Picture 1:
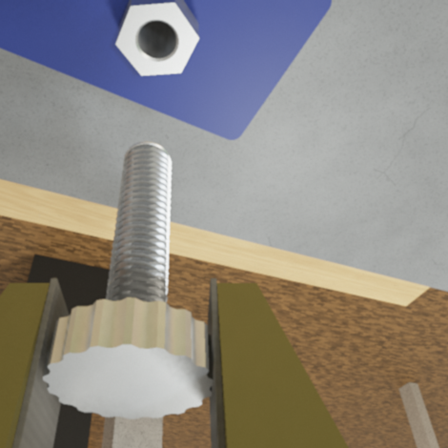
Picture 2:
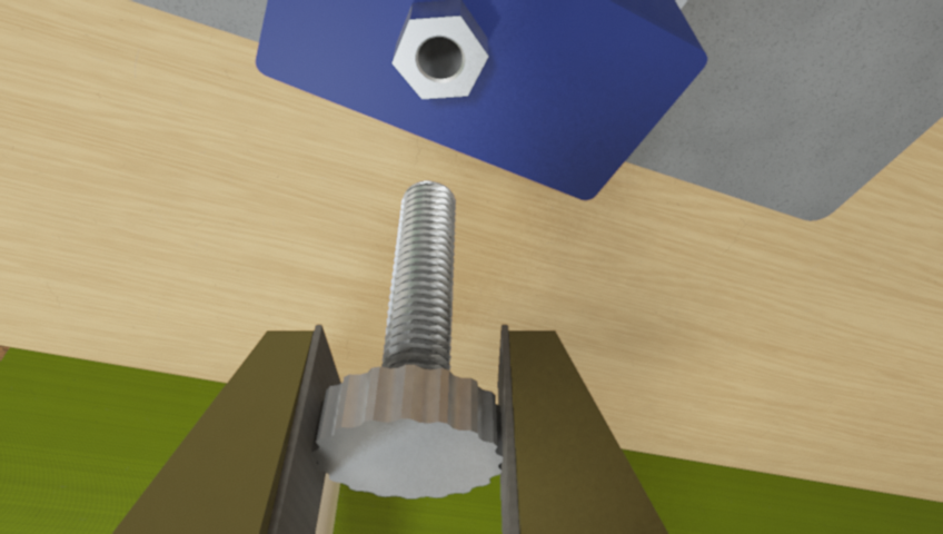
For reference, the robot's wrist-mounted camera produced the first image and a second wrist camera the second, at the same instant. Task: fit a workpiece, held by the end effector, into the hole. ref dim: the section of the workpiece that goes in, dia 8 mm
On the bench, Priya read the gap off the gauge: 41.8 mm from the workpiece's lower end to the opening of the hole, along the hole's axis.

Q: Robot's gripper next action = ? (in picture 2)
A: It's lined up and straight, so slide it straight in.
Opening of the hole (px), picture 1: (157, 41)
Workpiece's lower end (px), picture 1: (147, 159)
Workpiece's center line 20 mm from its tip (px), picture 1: (140, 250)
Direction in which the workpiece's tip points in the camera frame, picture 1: [0.00, -0.74, 0.67]
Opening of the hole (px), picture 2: (440, 59)
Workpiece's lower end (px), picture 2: (429, 200)
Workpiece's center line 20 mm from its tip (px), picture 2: (420, 307)
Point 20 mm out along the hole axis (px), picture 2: (435, 116)
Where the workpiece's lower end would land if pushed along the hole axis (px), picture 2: (440, 60)
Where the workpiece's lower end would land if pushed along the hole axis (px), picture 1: (157, 40)
